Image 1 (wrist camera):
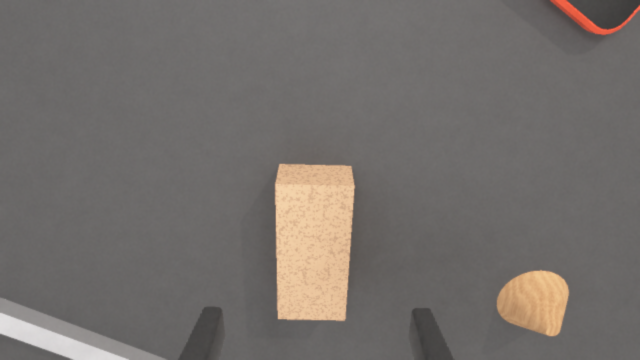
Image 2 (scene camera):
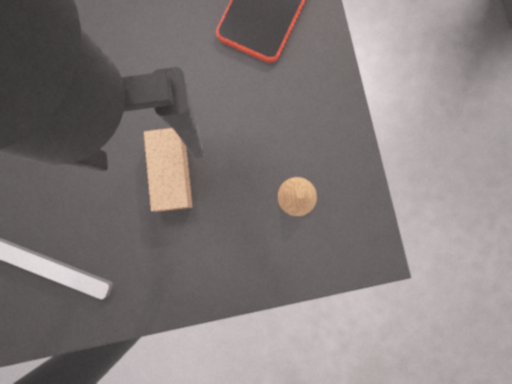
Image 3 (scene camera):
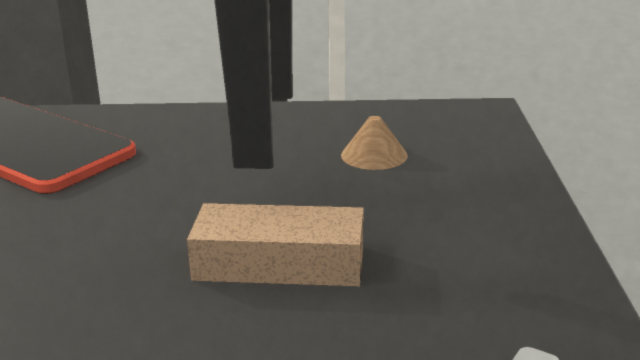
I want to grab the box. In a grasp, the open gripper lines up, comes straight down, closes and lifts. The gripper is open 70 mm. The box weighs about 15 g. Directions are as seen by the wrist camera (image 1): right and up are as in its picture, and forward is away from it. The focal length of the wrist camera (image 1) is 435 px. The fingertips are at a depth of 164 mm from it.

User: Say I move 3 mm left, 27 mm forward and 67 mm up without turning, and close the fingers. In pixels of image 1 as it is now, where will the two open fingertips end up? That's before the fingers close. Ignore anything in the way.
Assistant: (230, 150) and (390, 151)

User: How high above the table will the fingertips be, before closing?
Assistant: 16 mm

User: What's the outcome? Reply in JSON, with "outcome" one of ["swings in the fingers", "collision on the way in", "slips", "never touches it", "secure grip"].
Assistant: {"outcome": "never touches it"}

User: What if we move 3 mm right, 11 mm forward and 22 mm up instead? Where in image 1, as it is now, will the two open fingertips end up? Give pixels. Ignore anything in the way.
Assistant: (237, 259) and (412, 260)

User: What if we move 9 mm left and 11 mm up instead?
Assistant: (198, 293) and (384, 294)

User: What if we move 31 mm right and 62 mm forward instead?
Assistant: (310, 283) and (444, 284)
